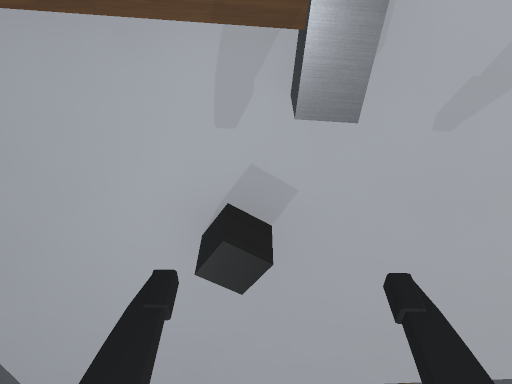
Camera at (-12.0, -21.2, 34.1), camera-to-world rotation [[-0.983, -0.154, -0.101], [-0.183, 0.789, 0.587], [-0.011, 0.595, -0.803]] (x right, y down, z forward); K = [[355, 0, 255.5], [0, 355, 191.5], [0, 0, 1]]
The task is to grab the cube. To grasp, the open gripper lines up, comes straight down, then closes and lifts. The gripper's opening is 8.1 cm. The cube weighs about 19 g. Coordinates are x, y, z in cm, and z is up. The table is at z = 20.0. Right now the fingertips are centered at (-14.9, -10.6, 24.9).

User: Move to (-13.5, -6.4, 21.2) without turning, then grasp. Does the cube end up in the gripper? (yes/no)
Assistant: no

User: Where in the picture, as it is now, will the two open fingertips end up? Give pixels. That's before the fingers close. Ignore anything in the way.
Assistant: (162, 270) and (311, 272)

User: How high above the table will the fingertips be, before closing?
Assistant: 1.2 cm

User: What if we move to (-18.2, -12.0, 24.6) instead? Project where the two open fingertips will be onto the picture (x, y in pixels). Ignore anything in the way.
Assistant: (267, 256) and (477, 259)

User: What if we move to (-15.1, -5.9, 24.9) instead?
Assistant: (178, 341) and (350, 343)

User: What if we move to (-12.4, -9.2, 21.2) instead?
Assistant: (140, 227) and (303, 230)

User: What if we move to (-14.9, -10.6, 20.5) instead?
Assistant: (195, 205) and (359, 208)

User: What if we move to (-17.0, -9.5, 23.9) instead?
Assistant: (229, 280) and (413, 283)

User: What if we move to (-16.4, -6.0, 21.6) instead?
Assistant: (213, 286) and (361, 288)
